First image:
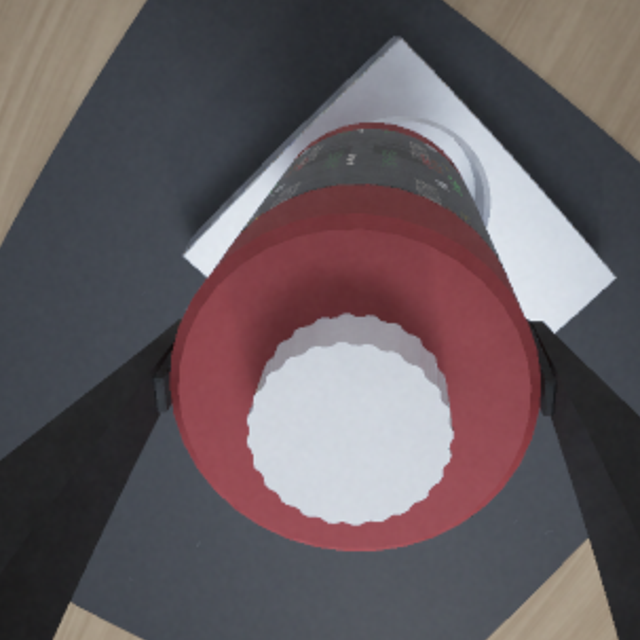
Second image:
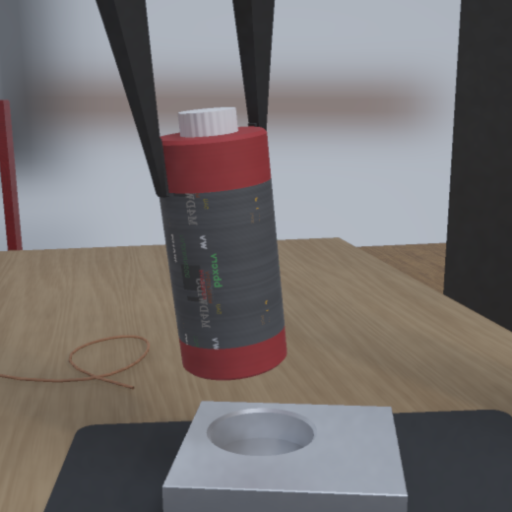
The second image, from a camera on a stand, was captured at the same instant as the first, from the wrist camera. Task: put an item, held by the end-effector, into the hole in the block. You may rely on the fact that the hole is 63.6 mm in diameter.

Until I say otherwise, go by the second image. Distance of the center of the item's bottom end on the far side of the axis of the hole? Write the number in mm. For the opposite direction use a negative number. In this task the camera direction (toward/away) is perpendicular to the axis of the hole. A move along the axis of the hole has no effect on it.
-3.9
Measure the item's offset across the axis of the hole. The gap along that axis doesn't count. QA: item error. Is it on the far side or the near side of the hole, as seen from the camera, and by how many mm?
Near side, 3.9 mm
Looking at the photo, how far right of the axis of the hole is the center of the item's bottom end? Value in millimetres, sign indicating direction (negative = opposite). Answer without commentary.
-15.6
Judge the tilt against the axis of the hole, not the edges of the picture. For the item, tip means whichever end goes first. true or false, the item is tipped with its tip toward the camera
false
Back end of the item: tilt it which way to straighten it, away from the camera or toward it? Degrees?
Away from the camera, 3°
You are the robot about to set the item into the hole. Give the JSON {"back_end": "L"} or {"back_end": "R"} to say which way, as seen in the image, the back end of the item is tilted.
{"back_end": "L"}
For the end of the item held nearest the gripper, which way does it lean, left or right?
left
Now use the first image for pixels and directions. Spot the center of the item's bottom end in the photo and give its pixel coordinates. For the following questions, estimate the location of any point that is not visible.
[373, 219]
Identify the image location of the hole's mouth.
[401, 206]
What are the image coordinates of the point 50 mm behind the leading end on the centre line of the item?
[368, 263]
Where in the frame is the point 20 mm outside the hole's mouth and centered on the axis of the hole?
[408, 219]
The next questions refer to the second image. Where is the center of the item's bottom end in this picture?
[235, 359]
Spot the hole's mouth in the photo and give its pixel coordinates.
[262, 430]
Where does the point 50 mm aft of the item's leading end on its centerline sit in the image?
[226, 278]
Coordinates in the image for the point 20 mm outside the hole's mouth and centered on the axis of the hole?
[261, 399]
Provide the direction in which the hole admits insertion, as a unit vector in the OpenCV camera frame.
[0.00, 0.97, 0.25]
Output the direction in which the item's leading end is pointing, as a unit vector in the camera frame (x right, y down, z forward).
[0.08, 0.95, 0.31]
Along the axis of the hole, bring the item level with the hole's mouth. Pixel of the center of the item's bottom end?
[236, 433]
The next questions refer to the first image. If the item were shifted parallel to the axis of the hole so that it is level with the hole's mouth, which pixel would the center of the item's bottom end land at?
[362, 188]
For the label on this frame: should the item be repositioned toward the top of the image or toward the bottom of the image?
Bottom
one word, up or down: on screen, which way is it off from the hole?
up
